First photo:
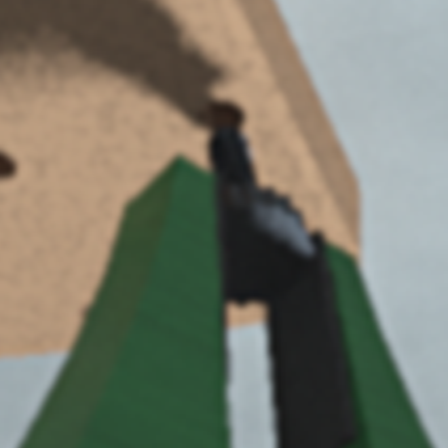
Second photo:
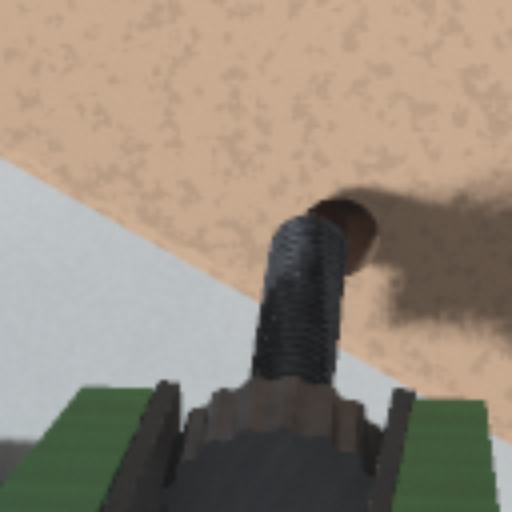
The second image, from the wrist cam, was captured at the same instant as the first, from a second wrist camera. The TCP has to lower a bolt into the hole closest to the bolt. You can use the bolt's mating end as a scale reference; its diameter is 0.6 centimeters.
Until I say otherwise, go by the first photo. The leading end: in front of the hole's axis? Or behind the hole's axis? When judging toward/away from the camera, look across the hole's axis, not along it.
behind

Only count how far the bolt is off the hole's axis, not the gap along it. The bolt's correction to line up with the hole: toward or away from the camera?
Toward

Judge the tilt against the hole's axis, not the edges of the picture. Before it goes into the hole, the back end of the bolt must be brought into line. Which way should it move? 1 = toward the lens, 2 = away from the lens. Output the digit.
2

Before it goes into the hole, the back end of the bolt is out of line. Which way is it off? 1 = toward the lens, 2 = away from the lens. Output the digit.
1

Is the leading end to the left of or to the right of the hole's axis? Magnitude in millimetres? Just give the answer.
right, 1 mm

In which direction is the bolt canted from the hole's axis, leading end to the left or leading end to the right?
left
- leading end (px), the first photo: (227, 144)
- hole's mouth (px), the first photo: (222, 116)
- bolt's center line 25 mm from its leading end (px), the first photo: (244, 237)
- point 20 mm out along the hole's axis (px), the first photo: (207, 216)
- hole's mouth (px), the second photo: (337, 237)
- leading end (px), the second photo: (309, 244)
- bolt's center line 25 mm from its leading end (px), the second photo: (280, 470)
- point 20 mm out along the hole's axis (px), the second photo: (310, 326)
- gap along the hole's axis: 4 mm
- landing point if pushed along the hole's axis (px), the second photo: (315, 229)
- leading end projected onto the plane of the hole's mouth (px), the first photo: (230, 126)

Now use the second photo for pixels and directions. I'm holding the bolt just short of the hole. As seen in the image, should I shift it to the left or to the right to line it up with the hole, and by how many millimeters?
To the right, 2 mm

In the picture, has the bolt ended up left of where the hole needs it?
Yes
